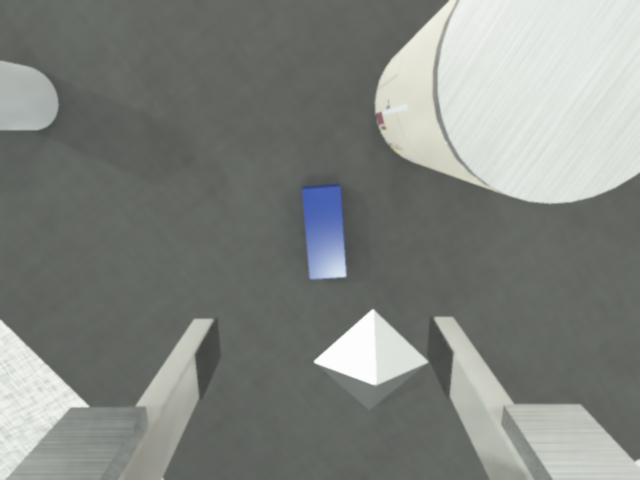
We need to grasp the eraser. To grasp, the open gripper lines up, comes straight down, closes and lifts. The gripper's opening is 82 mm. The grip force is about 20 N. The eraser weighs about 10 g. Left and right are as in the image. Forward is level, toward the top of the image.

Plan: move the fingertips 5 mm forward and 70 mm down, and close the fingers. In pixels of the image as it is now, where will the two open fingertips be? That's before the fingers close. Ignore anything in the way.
[250, 266] and [397, 265]

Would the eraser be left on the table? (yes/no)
yes

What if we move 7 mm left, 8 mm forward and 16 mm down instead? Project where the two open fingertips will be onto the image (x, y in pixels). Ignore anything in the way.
[211, 302] and [403, 300]

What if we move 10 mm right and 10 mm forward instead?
[242, 315] and [454, 313]

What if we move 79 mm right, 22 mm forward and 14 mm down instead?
[416, 273] and [616, 272]

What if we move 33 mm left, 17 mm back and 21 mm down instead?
[160, 347] and [340, 346]
